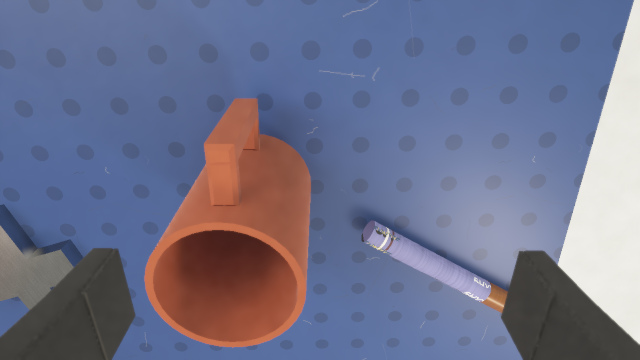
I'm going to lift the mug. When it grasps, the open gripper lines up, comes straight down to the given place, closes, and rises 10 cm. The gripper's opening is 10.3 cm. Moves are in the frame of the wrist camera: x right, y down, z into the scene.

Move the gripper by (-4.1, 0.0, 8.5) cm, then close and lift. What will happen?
It's held firmly, and lifts cleanly.

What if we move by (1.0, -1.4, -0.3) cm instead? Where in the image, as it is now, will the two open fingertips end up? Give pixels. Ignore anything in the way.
(159, 231) and (552, 233)

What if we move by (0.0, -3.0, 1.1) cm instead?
(145, 173) and (491, 175)
